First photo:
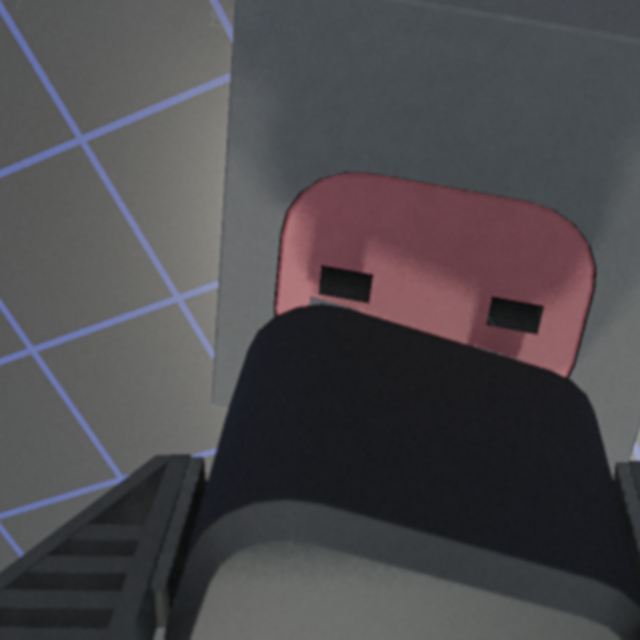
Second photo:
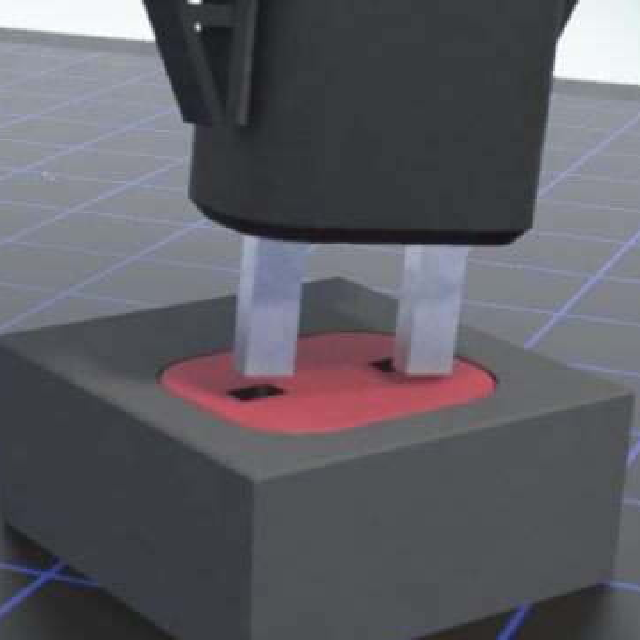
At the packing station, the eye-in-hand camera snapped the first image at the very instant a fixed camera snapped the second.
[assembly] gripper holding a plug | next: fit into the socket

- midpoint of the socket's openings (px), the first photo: (430, 300)
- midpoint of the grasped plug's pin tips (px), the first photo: (411, 338)
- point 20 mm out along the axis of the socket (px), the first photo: (411, 391)
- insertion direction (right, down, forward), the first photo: [0.12, -0.47, 0.88]
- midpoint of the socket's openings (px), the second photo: (327, 377)
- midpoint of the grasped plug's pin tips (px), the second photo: (343, 375)
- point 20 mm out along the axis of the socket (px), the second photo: (334, 220)
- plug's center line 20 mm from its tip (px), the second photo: (360, 211)
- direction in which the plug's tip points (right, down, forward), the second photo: [-0.09, 0.93, 0.36]
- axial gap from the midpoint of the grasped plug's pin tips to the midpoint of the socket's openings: 2.0 mm
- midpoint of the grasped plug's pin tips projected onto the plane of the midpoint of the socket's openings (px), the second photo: (342, 390)
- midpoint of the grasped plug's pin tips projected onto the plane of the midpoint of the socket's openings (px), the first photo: (413, 330)

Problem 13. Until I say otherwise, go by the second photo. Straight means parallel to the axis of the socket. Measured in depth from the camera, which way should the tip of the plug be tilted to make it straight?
Away from the camera

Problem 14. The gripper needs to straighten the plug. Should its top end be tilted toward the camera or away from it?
toward

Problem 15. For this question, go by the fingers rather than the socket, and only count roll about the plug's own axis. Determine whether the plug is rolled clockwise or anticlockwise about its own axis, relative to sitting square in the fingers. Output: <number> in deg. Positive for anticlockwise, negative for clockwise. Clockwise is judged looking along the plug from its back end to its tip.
-19

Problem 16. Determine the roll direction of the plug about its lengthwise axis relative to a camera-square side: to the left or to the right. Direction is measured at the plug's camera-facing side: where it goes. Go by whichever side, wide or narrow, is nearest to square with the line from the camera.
right

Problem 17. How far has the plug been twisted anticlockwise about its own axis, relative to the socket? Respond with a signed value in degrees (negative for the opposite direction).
-11

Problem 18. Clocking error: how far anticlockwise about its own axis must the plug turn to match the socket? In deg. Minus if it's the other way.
+11

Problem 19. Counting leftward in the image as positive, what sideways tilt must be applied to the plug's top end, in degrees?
3°

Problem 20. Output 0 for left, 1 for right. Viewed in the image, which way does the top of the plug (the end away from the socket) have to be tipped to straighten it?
0

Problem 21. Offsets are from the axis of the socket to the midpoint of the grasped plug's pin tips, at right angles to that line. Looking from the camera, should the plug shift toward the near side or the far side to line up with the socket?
Far side

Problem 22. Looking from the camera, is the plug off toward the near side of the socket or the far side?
Near side
